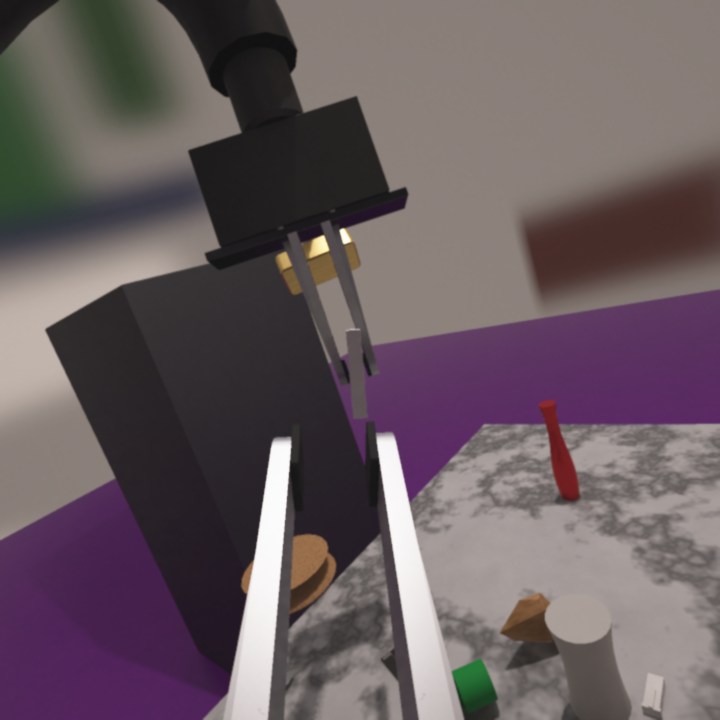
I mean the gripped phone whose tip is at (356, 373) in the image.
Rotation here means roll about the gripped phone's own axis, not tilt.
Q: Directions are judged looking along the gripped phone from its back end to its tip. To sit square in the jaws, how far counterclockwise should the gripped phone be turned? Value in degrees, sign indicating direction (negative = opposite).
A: -14
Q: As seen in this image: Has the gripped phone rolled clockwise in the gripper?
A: Yes
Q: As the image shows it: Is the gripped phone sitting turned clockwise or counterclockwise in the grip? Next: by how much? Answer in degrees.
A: 14° clockwise
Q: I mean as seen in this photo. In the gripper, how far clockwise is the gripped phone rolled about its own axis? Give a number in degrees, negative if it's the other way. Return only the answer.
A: 14
